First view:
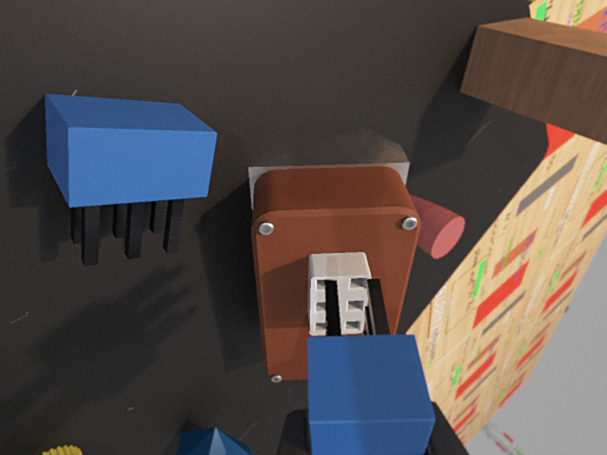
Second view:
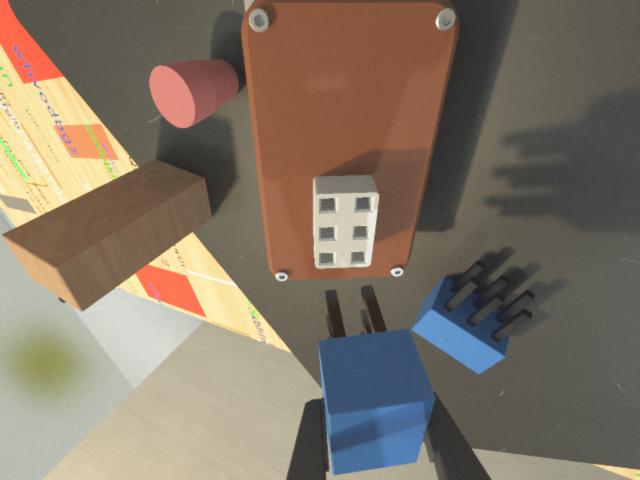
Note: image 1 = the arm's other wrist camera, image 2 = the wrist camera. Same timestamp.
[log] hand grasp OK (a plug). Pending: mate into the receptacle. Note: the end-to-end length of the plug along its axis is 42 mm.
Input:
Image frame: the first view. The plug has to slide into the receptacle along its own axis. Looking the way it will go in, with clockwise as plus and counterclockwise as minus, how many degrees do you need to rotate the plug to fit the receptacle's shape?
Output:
+3°
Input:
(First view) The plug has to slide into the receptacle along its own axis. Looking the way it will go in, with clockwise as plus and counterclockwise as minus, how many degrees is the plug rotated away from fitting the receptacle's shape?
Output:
-3°
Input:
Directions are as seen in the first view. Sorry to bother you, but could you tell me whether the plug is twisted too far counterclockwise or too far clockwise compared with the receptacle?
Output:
Counterclockwise
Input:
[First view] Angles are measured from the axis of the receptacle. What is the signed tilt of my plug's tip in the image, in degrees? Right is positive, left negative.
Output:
4°
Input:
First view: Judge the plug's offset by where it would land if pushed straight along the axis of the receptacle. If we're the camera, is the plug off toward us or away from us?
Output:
toward us
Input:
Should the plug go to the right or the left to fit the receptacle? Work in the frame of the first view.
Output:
It should go to the left.
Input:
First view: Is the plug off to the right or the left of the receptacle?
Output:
It's off to the right.
